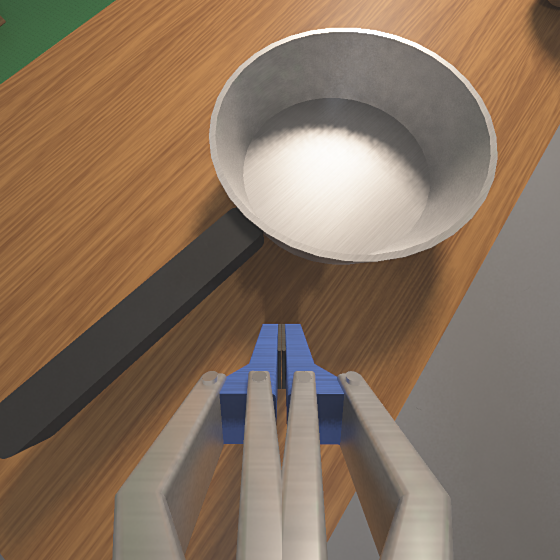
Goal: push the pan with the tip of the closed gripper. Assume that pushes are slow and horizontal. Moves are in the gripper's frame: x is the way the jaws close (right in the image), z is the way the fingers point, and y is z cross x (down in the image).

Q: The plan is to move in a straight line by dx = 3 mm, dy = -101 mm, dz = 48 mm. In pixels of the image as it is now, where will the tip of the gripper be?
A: (286, 161)

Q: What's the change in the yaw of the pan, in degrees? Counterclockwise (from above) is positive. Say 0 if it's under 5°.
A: -22

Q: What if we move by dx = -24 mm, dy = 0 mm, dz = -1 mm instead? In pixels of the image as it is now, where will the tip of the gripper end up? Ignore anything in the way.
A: (236, 340)

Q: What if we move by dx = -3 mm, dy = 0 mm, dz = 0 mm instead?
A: (275, 340)
